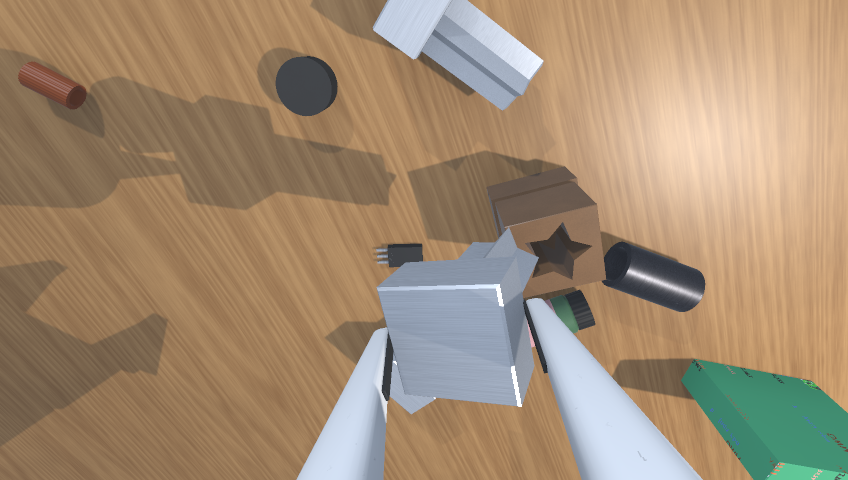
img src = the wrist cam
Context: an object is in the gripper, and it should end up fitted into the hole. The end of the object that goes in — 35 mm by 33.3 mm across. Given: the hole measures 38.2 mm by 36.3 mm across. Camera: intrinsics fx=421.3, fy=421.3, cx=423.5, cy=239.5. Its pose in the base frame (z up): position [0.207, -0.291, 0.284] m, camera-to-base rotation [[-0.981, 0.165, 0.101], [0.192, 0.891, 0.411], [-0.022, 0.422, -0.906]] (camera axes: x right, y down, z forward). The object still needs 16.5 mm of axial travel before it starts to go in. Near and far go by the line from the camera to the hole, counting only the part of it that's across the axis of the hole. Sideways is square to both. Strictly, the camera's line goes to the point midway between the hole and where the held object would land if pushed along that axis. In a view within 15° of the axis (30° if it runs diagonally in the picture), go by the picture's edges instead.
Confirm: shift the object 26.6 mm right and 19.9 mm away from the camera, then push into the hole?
No. Tilt the object's tail end 18° right and 14° away from the camera, pivoting on its leading end. Then make that move, and push it straight in.
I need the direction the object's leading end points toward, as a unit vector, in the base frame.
[-0.37, 0.13, -0.92]
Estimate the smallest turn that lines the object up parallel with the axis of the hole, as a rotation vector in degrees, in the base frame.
[-8, -22, 0]
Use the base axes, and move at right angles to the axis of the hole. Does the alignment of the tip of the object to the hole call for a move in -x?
yes
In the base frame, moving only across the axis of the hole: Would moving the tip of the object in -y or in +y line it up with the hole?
+y
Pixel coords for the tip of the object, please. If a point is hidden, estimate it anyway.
(504, 258)
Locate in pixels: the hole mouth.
(556, 254)
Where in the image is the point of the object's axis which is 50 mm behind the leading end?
(475, 301)
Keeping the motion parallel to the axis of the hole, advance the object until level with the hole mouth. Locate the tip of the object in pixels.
(499, 245)
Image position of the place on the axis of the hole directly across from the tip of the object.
(564, 268)
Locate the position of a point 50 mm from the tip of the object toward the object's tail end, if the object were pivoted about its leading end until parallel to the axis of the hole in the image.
(522, 313)
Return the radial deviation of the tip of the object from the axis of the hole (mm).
33.2 mm
